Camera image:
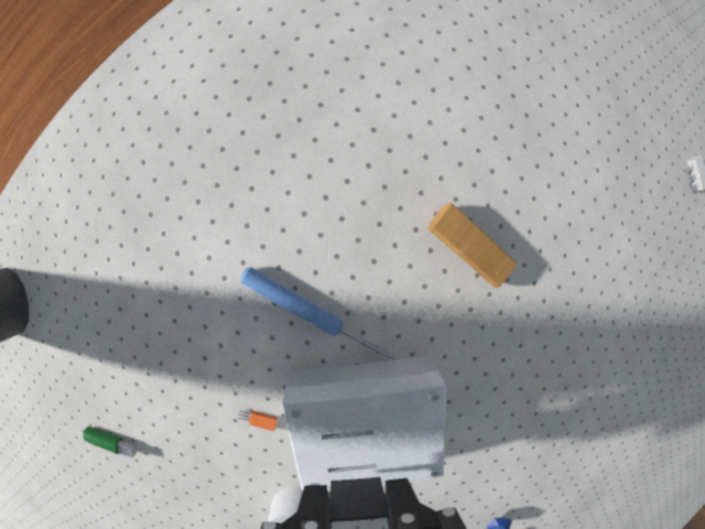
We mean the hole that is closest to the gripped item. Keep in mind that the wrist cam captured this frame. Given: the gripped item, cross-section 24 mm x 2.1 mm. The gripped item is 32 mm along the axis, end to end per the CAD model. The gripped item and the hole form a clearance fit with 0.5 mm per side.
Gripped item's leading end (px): (355, 480)
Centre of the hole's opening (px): (352, 468)
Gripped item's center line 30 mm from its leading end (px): (358, 516)
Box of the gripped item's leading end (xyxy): [330, 476, 380, 483]
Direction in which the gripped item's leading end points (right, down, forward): [-0.03, 0.06, 1.00]
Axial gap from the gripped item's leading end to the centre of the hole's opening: 10 mm
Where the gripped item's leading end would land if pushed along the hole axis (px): (354, 467)
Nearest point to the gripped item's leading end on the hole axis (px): (353, 481)
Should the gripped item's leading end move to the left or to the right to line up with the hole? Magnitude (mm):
Left, 1 mm
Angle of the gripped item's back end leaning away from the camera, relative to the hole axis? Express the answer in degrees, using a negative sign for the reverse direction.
-11
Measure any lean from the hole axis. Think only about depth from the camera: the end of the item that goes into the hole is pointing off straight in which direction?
Away from the camera
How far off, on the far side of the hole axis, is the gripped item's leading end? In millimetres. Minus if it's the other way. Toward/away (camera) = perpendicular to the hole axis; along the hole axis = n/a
-1
